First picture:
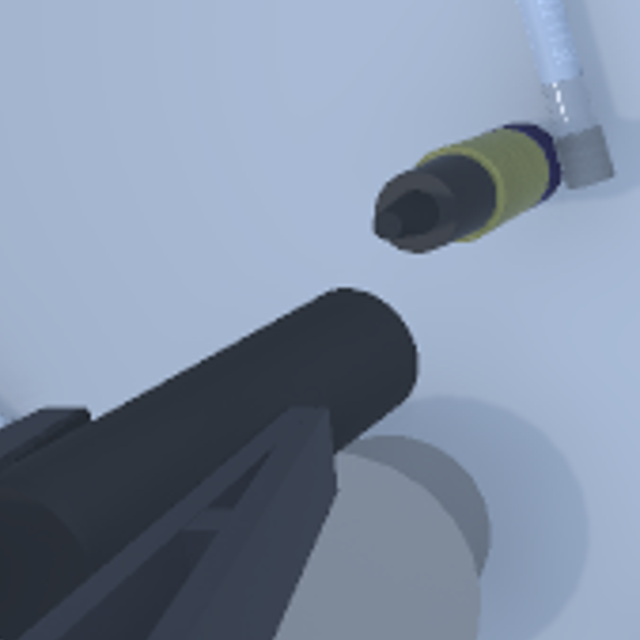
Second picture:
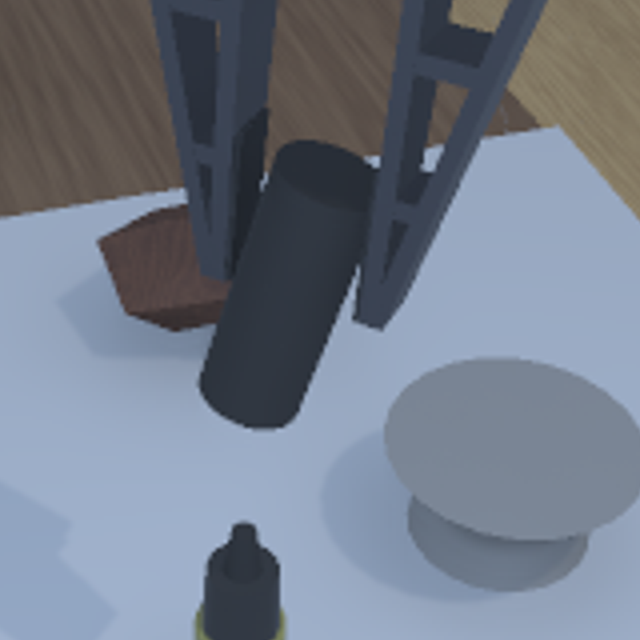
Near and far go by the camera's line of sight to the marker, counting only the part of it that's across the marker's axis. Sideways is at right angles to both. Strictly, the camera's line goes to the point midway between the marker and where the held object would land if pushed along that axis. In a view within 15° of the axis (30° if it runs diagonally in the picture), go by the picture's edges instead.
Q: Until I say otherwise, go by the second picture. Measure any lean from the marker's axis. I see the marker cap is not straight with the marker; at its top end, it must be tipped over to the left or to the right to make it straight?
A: It must be tipped to the left.
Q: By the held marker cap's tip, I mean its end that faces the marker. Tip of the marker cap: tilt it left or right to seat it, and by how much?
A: Right by 15°
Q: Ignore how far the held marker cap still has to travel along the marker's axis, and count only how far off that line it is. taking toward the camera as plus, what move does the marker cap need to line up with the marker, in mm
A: +14.4 mm
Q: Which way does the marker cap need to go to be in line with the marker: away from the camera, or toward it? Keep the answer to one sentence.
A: It needs to go toward the camera.
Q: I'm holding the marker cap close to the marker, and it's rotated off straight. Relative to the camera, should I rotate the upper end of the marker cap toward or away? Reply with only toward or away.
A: toward
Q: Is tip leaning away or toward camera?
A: toward
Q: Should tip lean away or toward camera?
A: away
